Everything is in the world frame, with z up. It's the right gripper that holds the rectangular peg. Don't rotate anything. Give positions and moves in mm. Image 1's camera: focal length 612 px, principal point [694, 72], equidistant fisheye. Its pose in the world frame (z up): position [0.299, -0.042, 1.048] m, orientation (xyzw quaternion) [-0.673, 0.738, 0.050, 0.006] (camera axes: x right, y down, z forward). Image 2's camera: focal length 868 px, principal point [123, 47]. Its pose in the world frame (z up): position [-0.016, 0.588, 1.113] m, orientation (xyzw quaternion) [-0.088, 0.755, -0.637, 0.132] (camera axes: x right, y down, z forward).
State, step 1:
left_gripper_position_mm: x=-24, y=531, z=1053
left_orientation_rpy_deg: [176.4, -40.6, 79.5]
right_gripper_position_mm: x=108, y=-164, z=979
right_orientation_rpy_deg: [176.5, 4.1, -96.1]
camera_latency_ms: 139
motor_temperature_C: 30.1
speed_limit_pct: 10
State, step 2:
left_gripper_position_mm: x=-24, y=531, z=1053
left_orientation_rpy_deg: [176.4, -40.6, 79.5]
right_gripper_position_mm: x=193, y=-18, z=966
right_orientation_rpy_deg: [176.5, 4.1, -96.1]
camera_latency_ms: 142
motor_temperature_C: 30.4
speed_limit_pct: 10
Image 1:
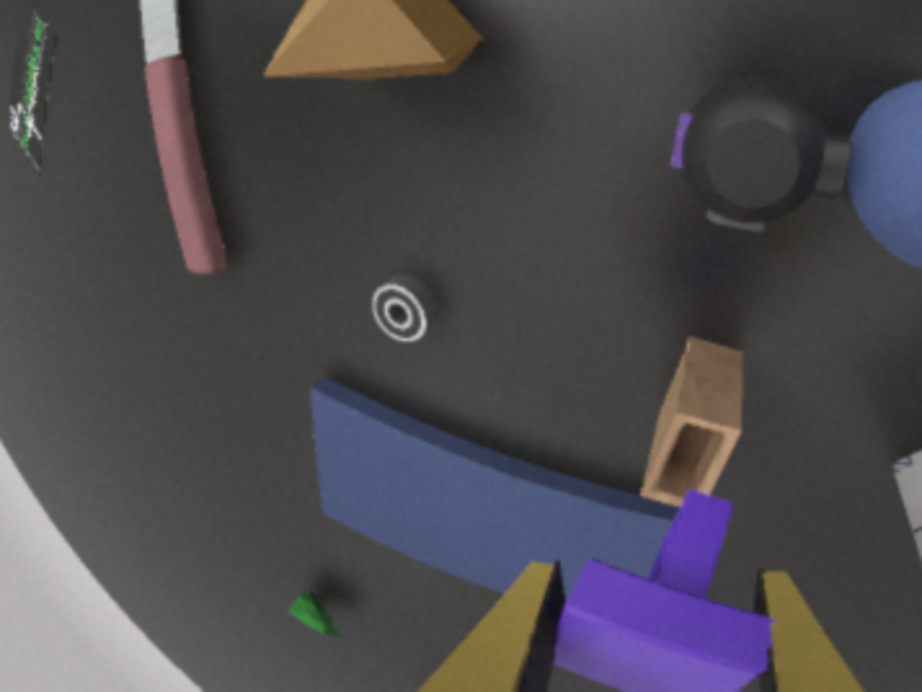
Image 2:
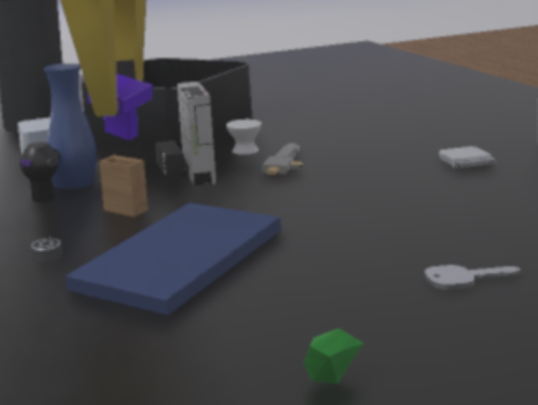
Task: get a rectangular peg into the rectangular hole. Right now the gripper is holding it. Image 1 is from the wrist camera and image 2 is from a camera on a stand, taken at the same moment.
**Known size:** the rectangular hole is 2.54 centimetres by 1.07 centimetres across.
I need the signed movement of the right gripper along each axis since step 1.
x=85, y=146, z=-13
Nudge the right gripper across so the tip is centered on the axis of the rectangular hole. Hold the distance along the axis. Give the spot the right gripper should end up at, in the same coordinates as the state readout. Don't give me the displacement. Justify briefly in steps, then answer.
Now at x=193, y=-18, z=966
Move by x=1, y=3, z=0
x: 193 + 1 = 194
y: -18 + 3 = -15
z: 966 + 0 = 966
Final answer: x=194, y=-15, z=966
